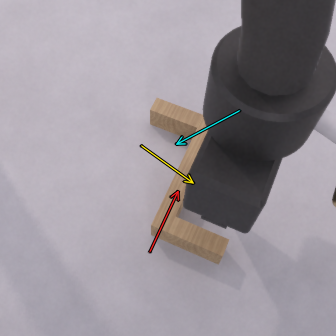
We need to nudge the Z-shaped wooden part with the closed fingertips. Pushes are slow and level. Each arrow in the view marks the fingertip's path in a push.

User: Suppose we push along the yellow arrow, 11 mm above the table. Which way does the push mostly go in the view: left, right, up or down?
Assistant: right

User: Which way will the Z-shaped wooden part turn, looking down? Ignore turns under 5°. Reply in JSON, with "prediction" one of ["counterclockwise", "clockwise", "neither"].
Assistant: {"prediction": "neither"}
